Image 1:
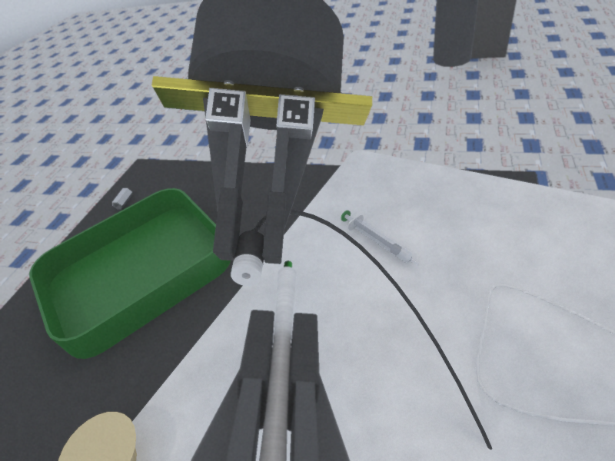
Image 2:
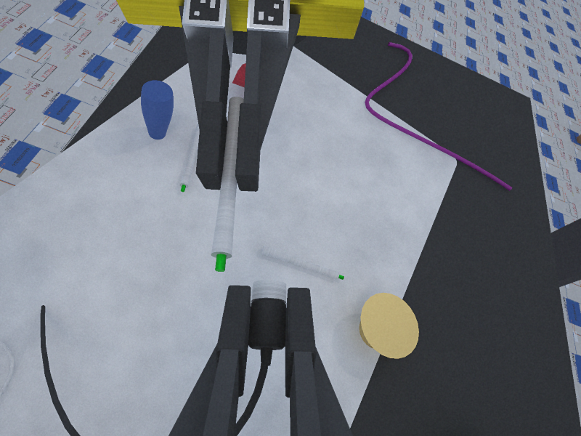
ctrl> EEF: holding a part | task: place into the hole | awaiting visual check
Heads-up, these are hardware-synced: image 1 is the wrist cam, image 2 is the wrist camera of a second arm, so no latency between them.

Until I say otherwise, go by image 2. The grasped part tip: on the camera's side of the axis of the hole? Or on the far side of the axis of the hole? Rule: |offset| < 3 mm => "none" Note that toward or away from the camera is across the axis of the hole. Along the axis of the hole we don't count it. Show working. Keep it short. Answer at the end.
Image 2: tip at (219, 270), hole at (269, 284)
Image 1: tip at (288, 263), hole at (246, 275)
Let g be the gap along the axis, d the offset away from image 2's camera, and s the offset to the right in image 2
s ≈ -19.2 mm
In image 2 it looks 4.5 mm out along the axis: 0.96 g - 0.27 d - 0.02 s = 4.5
In image 1 it looks -8.1 mm out along the axis: 0.75 g + 0.65 d + 0.13 s = -8.1
Solving: g = 1.4 mm, d = -10.2 mm
Answer: Camera's side
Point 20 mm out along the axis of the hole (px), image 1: (239, 312)
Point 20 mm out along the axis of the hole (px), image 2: (271, 238)
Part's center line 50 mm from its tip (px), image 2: (231, 156)
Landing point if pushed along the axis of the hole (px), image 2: (219, 274)
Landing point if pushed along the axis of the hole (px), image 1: (288, 261)

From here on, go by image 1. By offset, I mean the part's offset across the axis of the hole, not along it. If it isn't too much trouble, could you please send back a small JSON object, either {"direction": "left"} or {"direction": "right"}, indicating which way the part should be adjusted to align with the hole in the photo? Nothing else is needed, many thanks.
{"direction": "left"}

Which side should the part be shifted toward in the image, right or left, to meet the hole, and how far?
Left, 17.6 mm

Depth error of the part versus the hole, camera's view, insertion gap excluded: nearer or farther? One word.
nearer
